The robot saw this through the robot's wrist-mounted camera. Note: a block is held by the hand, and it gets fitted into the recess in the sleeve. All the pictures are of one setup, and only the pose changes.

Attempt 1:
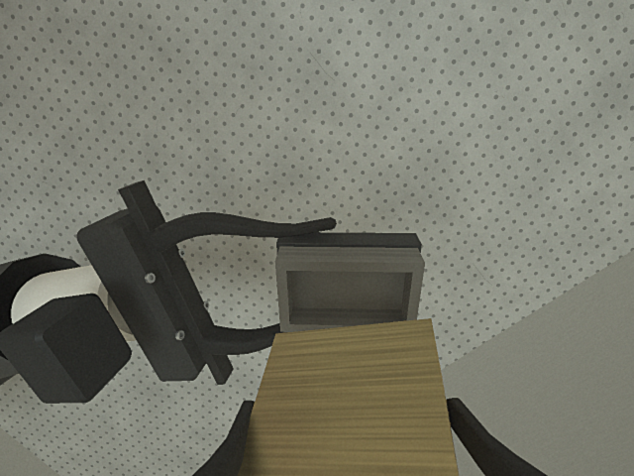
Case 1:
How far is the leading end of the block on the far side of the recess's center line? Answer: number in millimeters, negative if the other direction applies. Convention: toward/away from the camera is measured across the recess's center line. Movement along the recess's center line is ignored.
-1.7
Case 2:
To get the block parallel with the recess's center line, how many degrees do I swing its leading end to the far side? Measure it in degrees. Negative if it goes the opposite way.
9
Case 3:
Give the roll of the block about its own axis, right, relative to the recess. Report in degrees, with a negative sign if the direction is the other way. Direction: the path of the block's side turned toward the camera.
-16
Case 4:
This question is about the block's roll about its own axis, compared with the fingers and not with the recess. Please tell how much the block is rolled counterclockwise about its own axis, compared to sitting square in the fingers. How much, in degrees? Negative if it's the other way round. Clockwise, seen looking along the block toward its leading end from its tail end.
17
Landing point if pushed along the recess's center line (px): (354, 295)

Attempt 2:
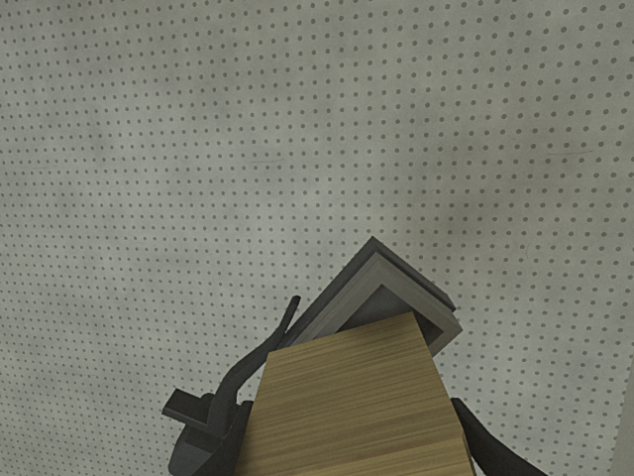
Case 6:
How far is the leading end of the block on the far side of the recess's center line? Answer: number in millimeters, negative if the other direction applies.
0.1
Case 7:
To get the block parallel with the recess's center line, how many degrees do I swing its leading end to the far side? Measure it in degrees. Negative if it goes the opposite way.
-1
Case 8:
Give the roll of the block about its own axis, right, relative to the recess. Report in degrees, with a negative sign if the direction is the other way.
32
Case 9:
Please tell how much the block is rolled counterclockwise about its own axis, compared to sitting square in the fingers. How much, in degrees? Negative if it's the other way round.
19
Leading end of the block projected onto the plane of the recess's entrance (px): (350, 358)
